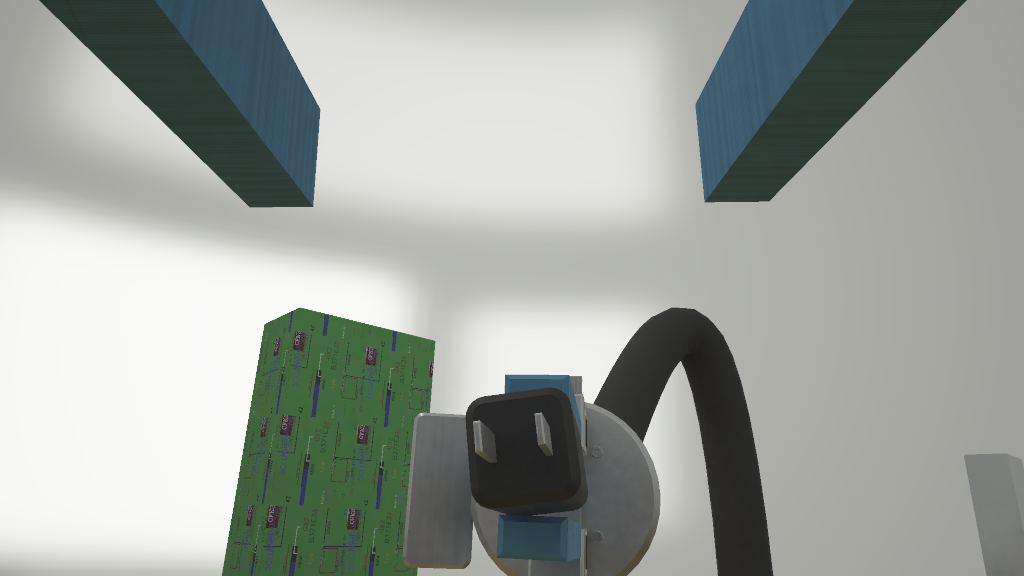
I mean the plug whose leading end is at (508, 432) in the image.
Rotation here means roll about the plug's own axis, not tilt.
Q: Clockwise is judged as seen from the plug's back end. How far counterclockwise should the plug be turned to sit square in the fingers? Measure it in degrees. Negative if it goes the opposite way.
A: 8

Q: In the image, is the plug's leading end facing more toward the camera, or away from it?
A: toward

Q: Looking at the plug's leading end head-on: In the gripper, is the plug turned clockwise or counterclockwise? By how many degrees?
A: 8 deg counterclockwise

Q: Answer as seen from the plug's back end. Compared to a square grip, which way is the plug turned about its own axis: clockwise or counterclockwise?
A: clockwise
